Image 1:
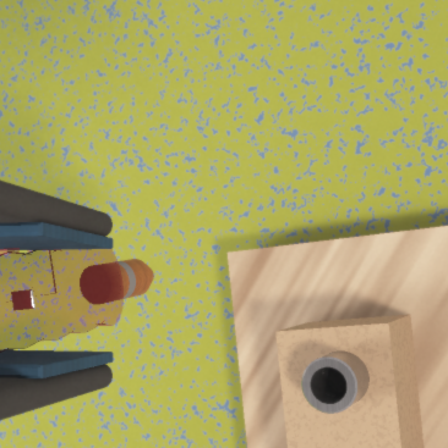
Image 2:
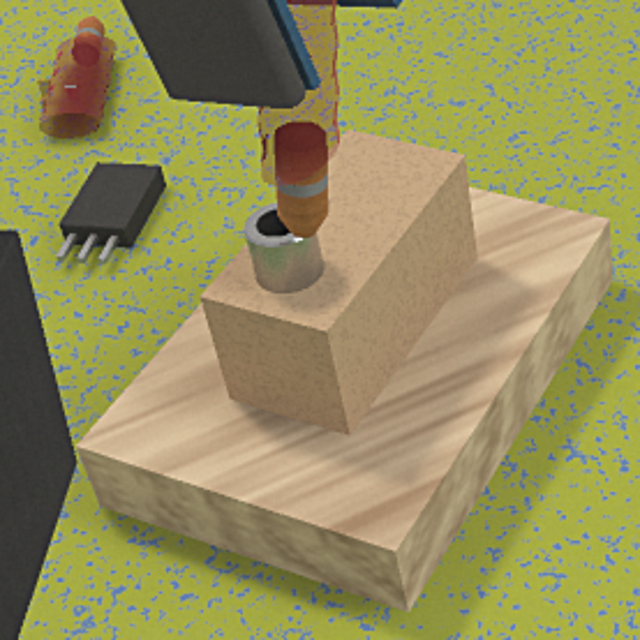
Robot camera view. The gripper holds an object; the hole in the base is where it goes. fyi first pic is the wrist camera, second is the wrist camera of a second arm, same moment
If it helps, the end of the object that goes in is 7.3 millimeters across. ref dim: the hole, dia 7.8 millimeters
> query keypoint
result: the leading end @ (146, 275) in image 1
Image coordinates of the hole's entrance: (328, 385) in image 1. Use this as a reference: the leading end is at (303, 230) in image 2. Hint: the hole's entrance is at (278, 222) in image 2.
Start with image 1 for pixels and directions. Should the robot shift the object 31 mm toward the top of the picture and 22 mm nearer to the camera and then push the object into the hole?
No. That move goes the wrong way. Tilt the object's tail end 2° toward the top of the picture and 8° nearer to the camera, pivoting on its leading end. Shift the object 31 mm toward the bottom of the picture and 22 mm nearer to the camera. Then slide it straight in.
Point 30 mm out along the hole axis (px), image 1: (283, 410)
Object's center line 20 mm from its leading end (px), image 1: (82, 287)
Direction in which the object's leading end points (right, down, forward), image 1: [0.54, -0.13, 0.83]
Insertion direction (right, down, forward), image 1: [0.44, -0.06, 0.90]
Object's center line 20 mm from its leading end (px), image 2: (299, 114)
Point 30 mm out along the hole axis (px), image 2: (244, 76)
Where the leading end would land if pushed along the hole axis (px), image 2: (333, 363)
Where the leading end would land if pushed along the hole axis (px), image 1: (201, 271)
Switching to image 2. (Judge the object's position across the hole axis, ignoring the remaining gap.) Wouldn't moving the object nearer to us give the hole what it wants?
No
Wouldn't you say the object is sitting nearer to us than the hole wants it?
Yes
